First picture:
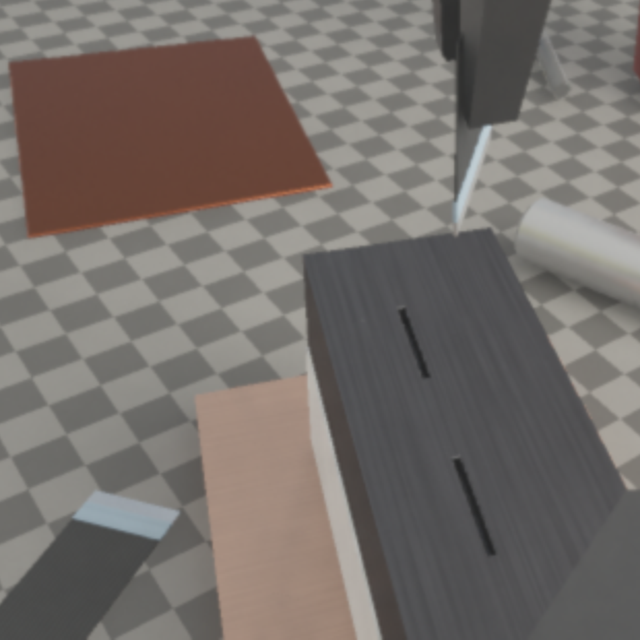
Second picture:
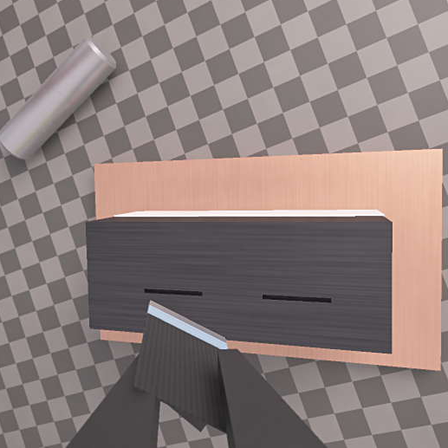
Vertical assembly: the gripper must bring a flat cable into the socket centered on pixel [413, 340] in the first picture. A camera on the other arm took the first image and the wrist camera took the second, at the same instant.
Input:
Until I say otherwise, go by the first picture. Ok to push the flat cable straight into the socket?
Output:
No. Tilt the flat cable's tail end 18.2° away from the viewer, pivoting on its tip. Turn it 29.9° anticlockwise, as seen from its tail end. Shift the flat cable 12 mm to the left and 22 mm away from the viewer. Then push it straight in.

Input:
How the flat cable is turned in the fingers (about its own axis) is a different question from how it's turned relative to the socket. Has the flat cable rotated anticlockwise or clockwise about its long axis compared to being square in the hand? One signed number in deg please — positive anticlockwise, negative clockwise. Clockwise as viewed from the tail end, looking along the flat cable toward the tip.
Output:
-29.9

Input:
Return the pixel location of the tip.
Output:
x=472, y=185

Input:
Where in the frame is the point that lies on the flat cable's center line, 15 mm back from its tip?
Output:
x=474, y=133

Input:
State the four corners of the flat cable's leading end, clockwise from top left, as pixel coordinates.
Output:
x=486, y=139, x=490, y=140, x=457, y=235, x=453, y=234

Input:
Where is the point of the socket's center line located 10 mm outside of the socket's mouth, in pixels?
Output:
x=413, y=306

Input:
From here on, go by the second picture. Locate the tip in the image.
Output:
x=187, y=320

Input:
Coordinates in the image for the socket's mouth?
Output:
x=172, y=292

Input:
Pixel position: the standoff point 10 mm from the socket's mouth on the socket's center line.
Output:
x=164, y=298

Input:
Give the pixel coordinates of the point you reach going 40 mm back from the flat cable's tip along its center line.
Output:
x=190, y=391

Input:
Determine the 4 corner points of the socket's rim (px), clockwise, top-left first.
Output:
x=144, y=289, x=201, y=292, x=201, y=296, x=144, y=292

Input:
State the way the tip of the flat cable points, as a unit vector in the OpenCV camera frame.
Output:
[0.02, -0.15, 0.99]

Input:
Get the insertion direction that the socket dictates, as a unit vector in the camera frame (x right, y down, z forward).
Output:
[0.32, -0.07, 0.95]

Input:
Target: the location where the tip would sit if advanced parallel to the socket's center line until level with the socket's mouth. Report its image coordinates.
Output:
x=226, y=281

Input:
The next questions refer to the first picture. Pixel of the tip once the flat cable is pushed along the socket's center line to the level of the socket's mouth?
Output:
x=466, y=403

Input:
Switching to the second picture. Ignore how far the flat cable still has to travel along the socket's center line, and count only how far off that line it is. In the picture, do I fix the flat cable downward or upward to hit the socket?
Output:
Fix it downward in the picture.

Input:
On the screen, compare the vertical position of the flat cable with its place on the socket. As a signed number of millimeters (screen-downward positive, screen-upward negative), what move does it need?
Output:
+7 mm
